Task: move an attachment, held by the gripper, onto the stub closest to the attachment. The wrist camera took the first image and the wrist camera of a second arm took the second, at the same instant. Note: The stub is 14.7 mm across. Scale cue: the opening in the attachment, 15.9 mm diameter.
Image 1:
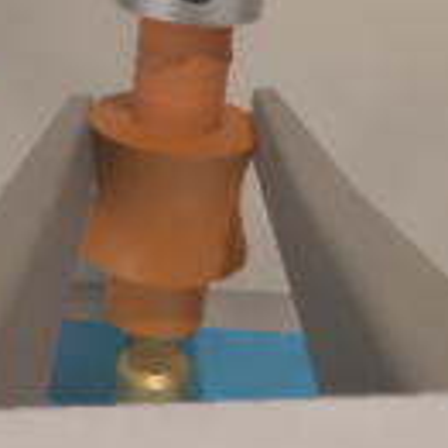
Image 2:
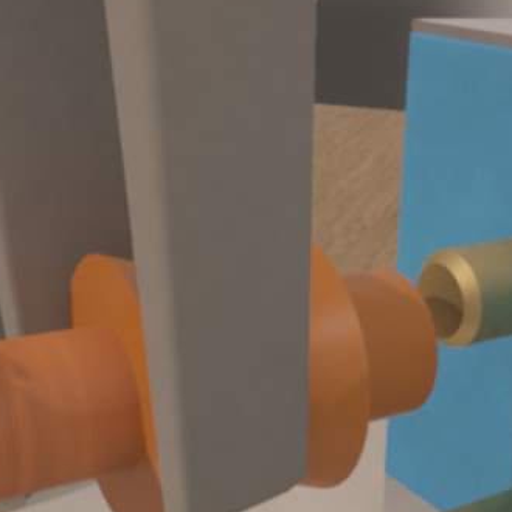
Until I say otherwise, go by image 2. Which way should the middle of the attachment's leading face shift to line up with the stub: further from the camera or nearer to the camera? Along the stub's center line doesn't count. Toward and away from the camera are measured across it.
nearer
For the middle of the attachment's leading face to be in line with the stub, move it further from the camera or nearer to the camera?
nearer
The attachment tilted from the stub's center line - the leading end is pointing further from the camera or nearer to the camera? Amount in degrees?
nearer, 2.0°
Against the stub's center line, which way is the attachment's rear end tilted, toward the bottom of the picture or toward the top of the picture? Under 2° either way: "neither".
neither
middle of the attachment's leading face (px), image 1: (154,310)
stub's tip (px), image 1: (153,357)
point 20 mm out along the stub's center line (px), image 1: (159,269)
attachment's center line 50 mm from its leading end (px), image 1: (180,81)
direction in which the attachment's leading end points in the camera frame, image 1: [-0.10, 0.97, 0.24]
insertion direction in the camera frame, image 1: [-0.07, 0.97, 0.24]
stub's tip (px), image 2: (439,300)
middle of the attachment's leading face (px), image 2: (396,341)
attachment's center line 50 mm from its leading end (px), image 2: (50,410)
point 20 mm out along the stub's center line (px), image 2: (325,323)
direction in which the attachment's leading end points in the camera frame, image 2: [0.83, -0.16, 0.53]
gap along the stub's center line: 0.0078 m
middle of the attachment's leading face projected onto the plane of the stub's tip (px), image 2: (438,331)
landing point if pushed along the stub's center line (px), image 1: (152,343)
